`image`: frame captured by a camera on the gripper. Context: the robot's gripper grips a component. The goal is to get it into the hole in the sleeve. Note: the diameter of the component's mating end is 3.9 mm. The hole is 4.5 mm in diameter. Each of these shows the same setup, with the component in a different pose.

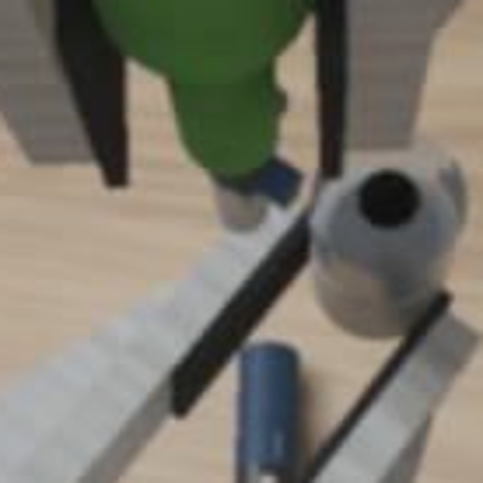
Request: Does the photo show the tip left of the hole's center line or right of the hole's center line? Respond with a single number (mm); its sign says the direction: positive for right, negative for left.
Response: -11
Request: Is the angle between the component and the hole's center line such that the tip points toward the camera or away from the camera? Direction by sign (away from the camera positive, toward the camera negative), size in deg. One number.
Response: 0
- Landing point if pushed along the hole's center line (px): (242, 209)

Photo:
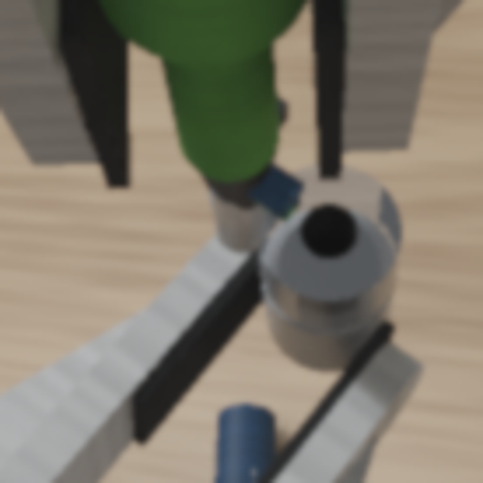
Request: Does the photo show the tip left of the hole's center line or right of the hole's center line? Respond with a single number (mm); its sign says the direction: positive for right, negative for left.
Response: -7
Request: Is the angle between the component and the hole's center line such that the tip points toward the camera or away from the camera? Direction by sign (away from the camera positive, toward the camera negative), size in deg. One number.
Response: 0
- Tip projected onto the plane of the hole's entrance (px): (248, 271)

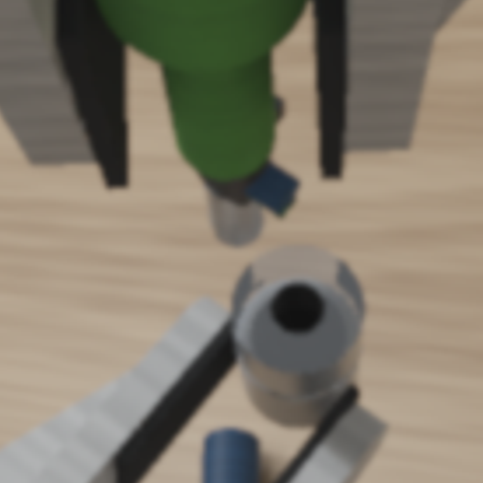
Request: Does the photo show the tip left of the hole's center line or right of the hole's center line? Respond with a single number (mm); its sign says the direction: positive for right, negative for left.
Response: -4
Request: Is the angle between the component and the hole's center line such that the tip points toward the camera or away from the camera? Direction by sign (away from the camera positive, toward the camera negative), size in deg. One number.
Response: 1
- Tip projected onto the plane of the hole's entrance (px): (248, 306)

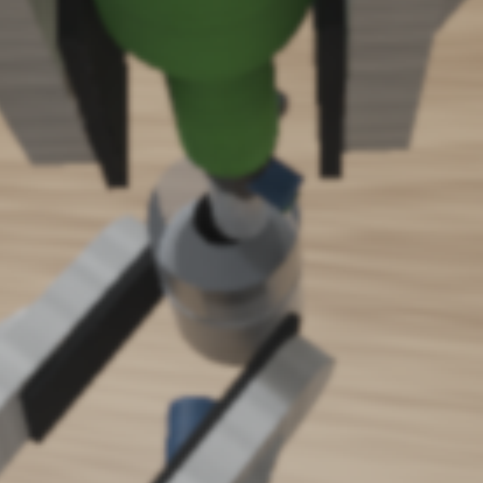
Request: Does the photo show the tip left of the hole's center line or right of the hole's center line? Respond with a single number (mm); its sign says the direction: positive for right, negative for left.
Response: 1
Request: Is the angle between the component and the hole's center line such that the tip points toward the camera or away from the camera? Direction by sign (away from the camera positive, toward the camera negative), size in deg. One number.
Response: 2
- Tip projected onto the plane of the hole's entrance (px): (242, 223)

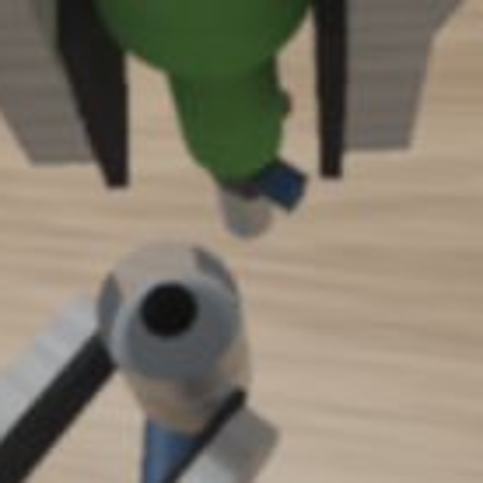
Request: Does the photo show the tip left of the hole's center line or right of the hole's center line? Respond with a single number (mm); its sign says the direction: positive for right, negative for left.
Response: 7
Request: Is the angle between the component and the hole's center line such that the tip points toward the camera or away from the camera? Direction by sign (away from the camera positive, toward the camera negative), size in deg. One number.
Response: 0
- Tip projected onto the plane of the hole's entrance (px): (254, 259)

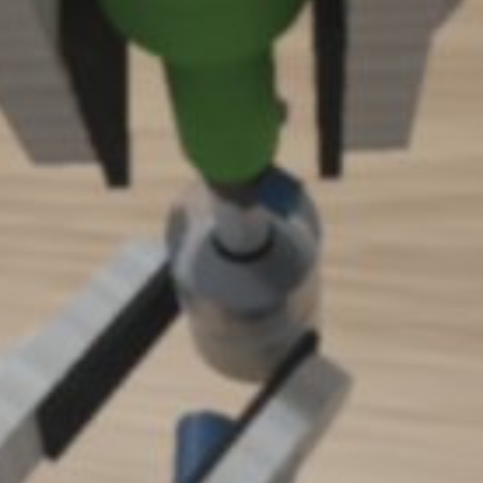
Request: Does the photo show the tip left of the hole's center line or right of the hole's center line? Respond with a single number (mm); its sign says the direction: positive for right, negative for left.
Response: 0
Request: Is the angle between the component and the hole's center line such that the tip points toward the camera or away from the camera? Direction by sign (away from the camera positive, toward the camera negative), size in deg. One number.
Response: 0
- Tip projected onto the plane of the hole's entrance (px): (243, 234)

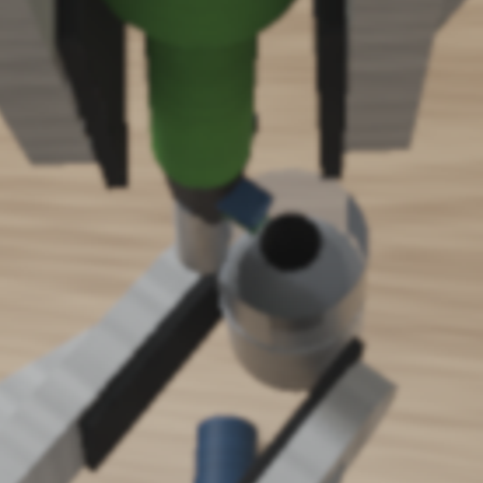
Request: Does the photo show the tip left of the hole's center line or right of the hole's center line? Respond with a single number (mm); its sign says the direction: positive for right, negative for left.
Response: -6
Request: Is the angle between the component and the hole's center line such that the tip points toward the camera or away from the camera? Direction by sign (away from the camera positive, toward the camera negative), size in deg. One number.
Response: -3
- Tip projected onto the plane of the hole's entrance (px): (202, 251)

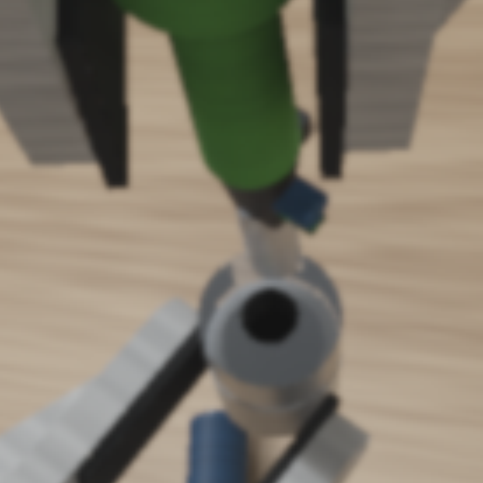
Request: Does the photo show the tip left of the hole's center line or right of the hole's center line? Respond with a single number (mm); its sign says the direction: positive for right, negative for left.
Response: 1
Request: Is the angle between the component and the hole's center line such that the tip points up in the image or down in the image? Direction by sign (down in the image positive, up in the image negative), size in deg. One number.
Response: 7
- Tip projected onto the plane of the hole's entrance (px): (278, 299)
